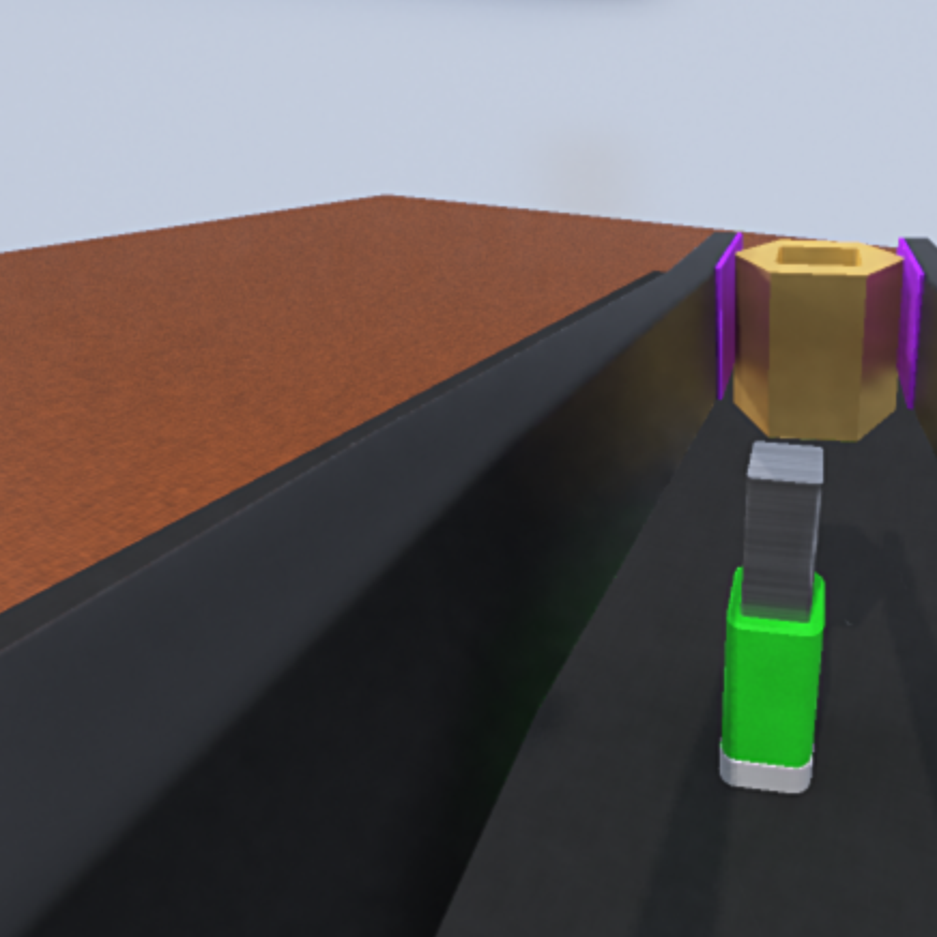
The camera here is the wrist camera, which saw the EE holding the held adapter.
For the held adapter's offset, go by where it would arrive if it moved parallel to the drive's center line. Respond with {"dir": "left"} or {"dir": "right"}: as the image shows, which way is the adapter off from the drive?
{"dir": "right"}
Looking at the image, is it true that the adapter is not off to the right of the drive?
No
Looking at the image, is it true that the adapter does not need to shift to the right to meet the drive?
Yes
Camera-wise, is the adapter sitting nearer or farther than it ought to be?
nearer
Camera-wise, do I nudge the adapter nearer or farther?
farther
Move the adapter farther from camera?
Yes
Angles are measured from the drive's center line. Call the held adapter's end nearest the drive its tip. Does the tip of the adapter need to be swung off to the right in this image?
No.
